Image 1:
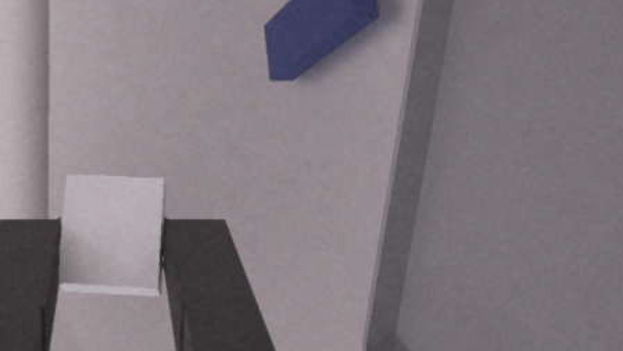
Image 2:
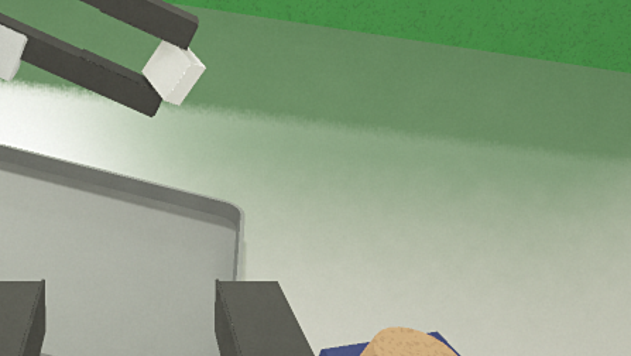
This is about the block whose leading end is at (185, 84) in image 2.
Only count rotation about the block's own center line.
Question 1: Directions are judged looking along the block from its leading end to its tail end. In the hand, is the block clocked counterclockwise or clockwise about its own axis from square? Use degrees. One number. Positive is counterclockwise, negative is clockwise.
-8
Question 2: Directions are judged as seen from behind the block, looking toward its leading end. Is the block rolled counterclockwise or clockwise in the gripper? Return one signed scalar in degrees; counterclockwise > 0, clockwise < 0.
8
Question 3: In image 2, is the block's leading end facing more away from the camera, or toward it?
toward
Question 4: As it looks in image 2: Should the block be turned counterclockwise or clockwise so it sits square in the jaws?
counterclockwise
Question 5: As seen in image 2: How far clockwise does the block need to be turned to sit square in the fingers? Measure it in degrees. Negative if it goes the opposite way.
-8
